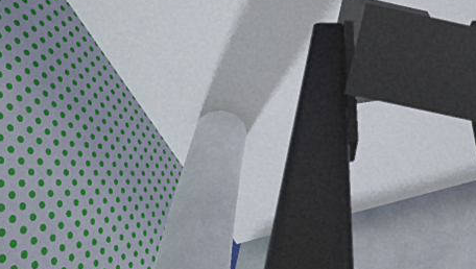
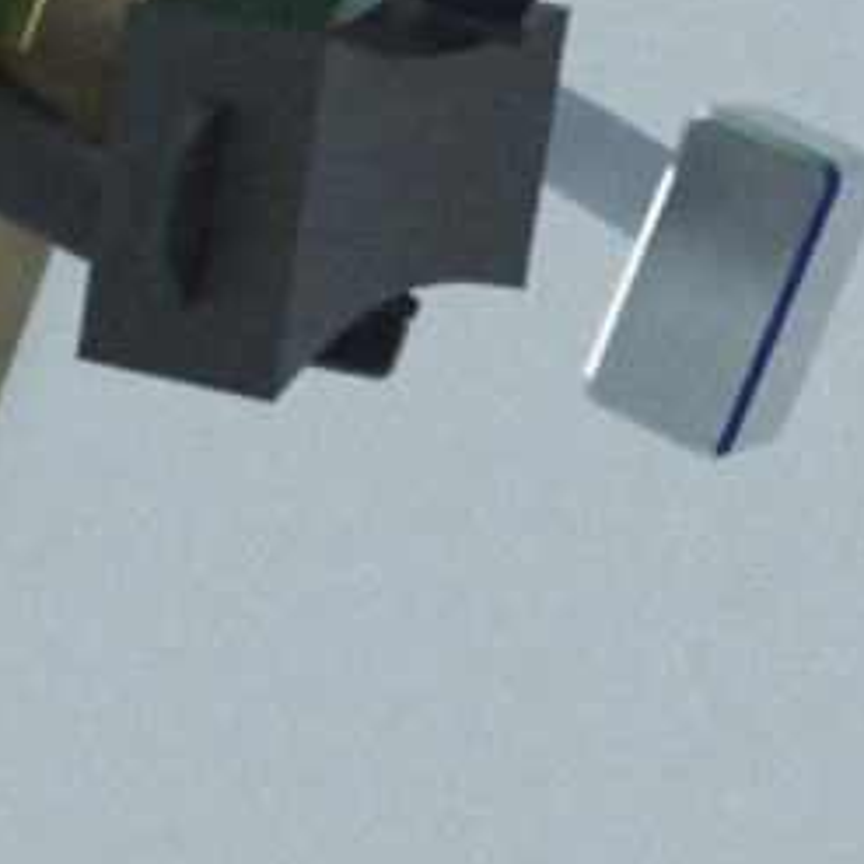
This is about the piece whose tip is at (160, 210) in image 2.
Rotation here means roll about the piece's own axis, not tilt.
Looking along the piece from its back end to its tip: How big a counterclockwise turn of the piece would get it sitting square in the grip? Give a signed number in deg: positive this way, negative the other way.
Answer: +12
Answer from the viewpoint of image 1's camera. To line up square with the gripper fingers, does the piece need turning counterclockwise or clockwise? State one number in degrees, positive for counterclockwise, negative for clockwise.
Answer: +12
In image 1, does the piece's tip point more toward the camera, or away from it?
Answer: away
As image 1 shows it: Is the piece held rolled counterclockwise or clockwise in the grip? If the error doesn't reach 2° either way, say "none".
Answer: clockwise
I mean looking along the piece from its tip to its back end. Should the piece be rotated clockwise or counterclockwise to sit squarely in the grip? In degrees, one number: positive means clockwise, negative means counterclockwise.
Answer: +12
